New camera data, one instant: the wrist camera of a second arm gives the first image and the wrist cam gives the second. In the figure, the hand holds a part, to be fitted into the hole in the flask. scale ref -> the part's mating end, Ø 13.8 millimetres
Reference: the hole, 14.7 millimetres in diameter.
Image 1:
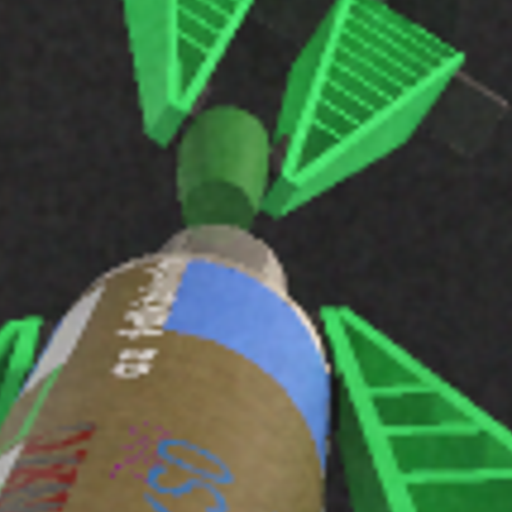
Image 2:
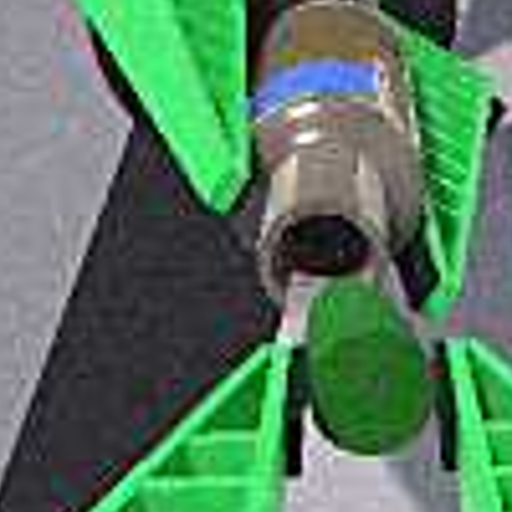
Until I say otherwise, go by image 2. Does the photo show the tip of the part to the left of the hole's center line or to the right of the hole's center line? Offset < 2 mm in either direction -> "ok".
right

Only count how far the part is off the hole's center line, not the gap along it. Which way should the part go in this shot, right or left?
It should go left.

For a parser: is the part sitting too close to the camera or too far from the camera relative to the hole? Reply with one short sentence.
It is too close to the camera.

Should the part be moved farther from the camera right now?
Yes

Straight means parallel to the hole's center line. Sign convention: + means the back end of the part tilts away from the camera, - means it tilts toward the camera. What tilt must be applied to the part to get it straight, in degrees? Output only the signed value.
+4

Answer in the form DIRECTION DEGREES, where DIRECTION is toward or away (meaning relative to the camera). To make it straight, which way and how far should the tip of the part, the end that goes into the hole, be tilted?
toward 4

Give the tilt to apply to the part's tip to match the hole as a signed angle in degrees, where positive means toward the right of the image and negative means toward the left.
+6°

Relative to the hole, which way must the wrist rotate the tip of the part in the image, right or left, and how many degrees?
Right, 6 degrees
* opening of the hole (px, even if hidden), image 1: (216, 291)
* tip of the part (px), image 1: (217, 212)
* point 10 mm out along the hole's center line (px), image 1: (223, 267)
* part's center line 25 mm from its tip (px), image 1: (224, 151)
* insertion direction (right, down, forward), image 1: [-0.08, 0.18, -0.98]
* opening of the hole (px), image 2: (323, 262)
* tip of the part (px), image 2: (348, 319)
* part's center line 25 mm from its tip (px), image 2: (372, 390)
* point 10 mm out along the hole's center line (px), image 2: (321, 288)
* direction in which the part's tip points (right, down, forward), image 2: [-0.17, -0.16, 0.97]
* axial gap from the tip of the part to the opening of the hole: 24.9 mm
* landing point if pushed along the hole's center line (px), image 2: (349, 250)
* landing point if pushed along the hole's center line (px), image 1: (199, 266)

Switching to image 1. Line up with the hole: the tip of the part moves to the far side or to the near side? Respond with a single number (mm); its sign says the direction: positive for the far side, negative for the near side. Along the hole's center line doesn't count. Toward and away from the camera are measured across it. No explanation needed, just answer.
+2.6

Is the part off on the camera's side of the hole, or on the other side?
the camera's side
